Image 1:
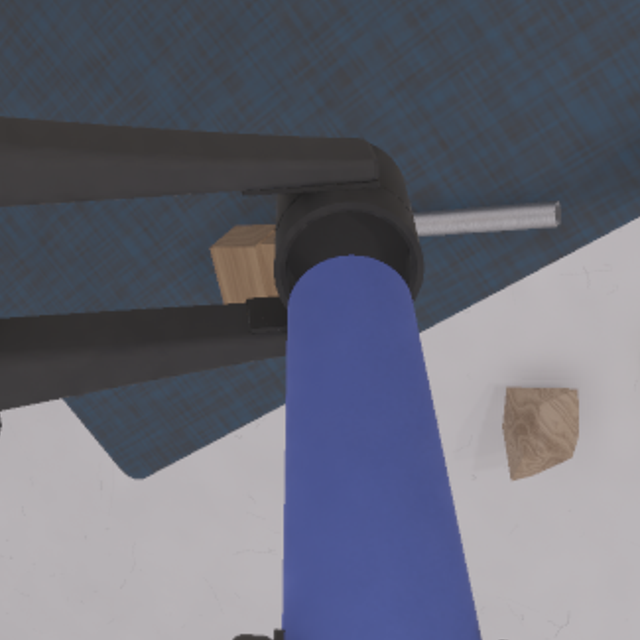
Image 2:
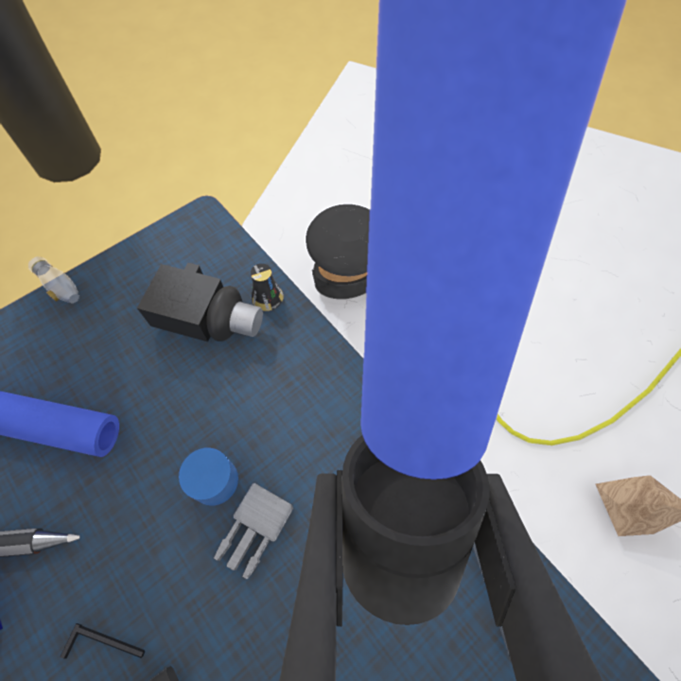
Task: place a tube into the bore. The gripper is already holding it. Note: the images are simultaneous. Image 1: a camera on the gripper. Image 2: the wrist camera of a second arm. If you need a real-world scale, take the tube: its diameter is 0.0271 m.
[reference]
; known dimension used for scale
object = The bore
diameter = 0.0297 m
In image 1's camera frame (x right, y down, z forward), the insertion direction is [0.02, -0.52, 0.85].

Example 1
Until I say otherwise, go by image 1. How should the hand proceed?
It's lined up and straight, so guide it straight in.
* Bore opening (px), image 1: (348, 272)
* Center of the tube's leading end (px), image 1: (350, 312)
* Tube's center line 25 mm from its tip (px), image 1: (355, 374)
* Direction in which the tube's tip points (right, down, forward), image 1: [0.02, -0.53, 0.85]
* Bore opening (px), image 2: (414, 475)
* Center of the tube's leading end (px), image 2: (424, 424)
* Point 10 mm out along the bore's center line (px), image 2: (419, 449)
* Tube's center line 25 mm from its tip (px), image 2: (439, 333)
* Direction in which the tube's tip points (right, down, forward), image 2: [0.00, 0.77, 0.64]
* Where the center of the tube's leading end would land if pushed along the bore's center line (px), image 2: (415, 477)
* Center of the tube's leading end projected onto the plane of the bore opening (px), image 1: (346, 272)

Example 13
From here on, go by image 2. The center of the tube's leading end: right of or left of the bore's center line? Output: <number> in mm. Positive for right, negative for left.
0.2
